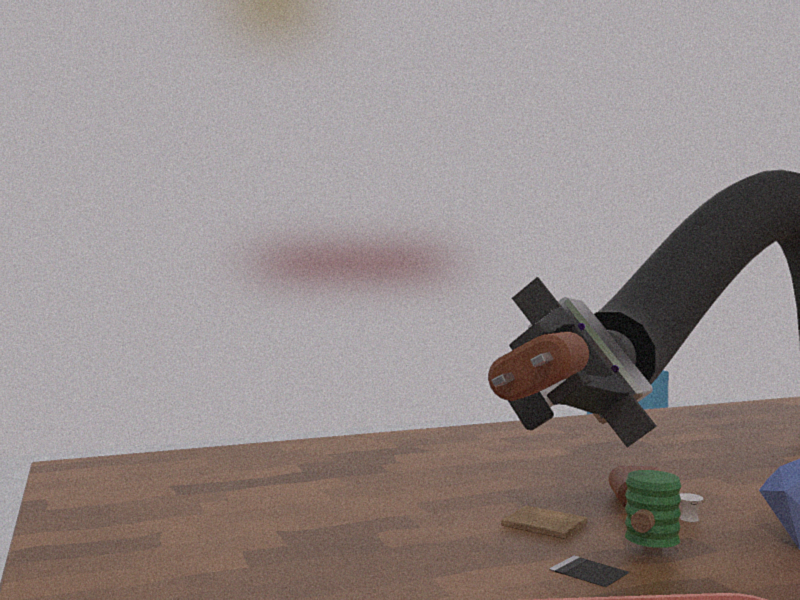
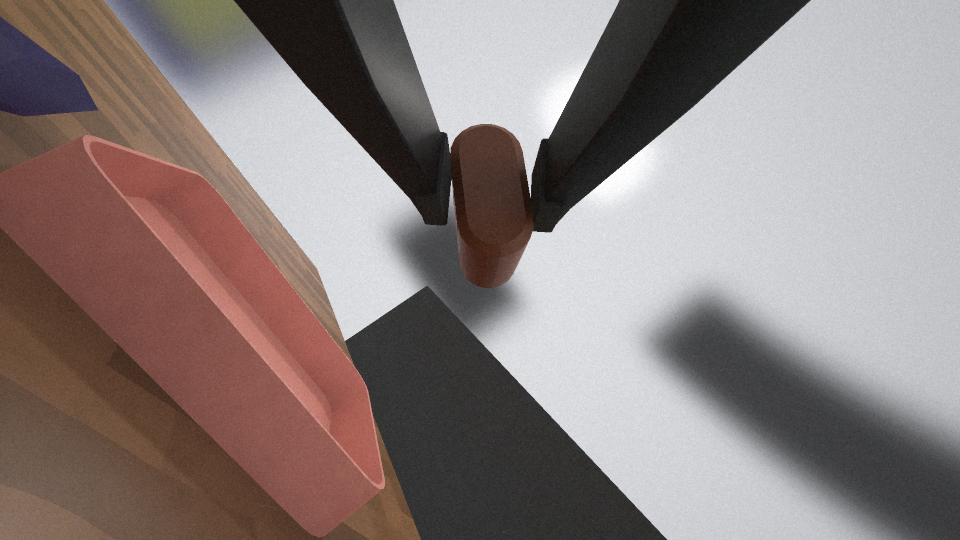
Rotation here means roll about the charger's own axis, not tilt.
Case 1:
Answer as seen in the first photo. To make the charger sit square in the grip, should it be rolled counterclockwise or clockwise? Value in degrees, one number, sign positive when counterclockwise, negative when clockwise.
11

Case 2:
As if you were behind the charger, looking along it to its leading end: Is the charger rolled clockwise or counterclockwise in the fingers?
Counterclockwise
